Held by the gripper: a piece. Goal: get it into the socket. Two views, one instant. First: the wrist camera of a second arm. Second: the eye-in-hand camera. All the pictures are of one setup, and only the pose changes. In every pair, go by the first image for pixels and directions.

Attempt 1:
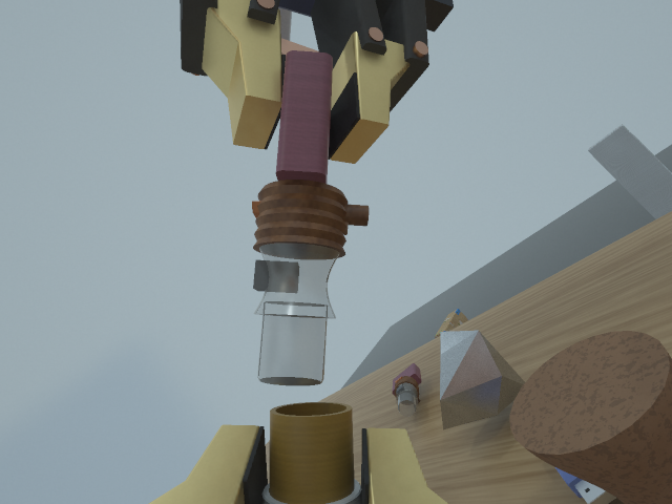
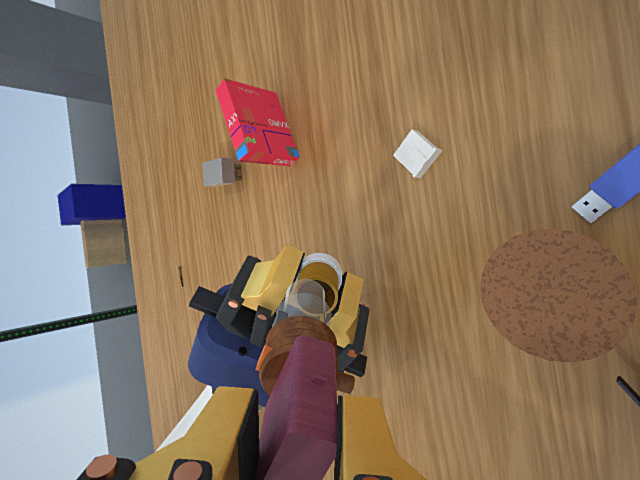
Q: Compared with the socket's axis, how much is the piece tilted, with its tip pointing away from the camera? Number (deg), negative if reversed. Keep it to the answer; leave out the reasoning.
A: 1.8
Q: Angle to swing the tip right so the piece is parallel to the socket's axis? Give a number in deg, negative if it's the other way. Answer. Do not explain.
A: 4.2
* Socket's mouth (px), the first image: (311, 408)
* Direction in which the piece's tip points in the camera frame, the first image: [-0.05, 0.98, -0.19]

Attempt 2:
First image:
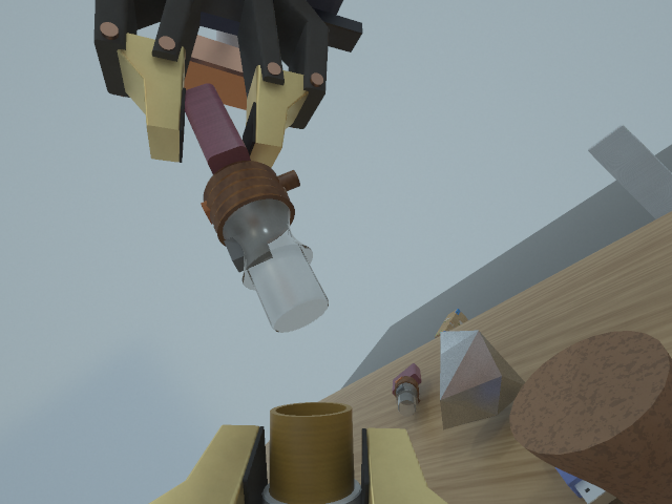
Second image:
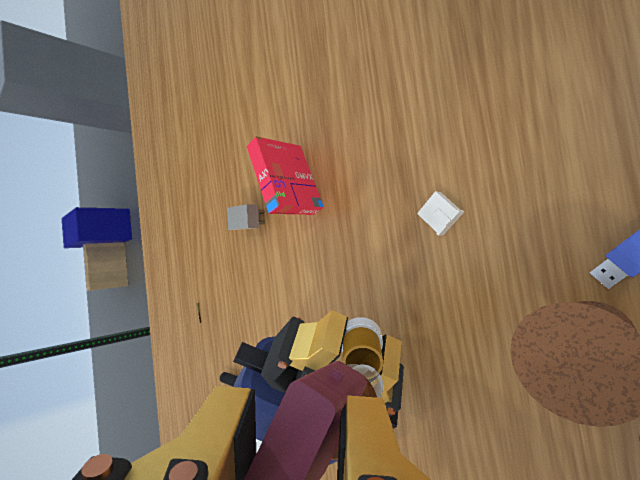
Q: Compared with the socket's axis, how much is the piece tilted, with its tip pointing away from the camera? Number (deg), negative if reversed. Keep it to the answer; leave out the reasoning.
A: -19.7
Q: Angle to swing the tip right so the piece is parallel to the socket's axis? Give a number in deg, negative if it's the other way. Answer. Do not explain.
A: -23.7
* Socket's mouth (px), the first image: (311, 408)
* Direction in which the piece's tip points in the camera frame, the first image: [0.45, 0.77, -0.46]

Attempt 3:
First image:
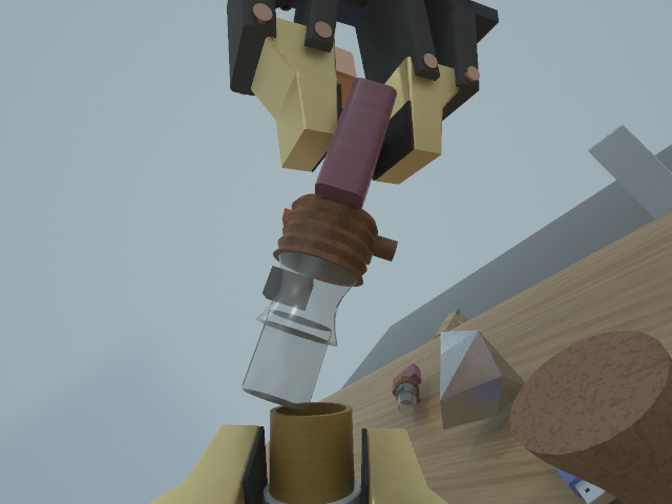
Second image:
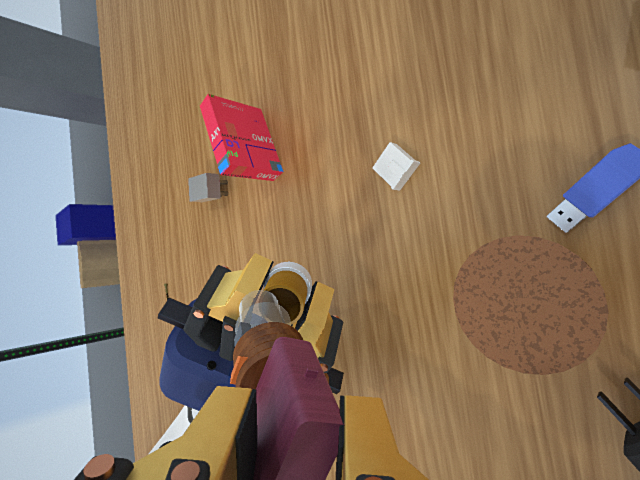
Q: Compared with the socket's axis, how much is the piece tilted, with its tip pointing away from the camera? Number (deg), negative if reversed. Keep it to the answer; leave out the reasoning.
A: -3.4
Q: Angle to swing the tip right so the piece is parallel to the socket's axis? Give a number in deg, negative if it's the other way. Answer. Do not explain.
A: 19.3
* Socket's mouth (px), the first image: (311, 408)
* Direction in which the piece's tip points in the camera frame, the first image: [-0.30, 0.91, -0.30]

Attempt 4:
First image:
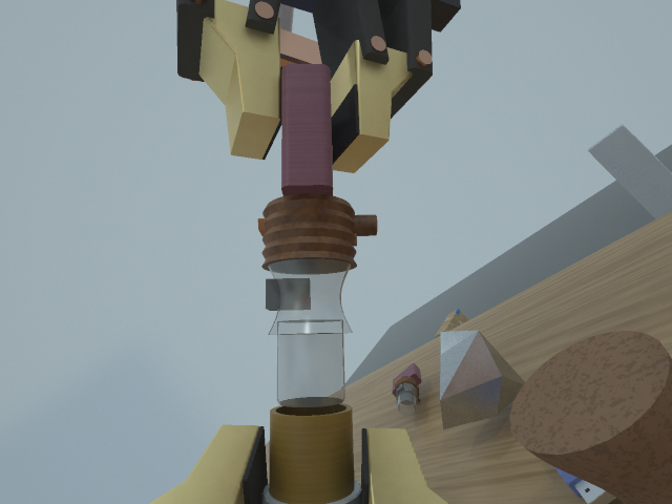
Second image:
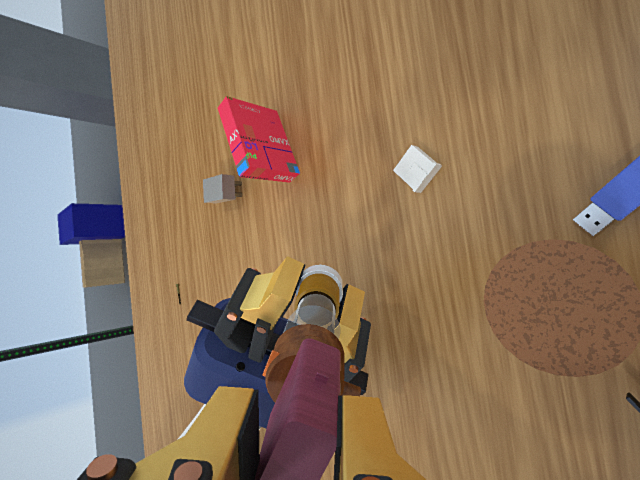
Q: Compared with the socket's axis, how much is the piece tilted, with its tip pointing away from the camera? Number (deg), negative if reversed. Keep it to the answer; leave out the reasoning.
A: 0.0
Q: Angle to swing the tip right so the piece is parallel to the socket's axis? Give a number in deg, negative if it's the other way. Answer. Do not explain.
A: 0.0
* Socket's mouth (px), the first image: (311, 408)
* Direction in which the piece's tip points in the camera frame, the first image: [0.03, 0.98, -0.22]
